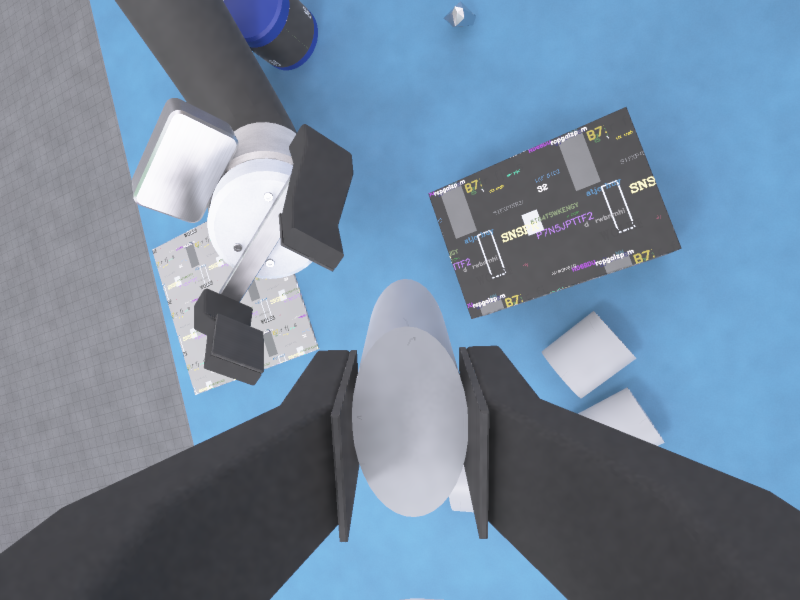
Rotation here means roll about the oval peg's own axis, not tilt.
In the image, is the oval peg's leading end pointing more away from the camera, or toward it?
away

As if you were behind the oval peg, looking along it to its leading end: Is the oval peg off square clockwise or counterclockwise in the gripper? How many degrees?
counterclockwise, 1 deg

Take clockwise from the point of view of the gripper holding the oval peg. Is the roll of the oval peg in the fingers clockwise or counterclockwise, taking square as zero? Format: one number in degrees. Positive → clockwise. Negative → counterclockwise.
-1
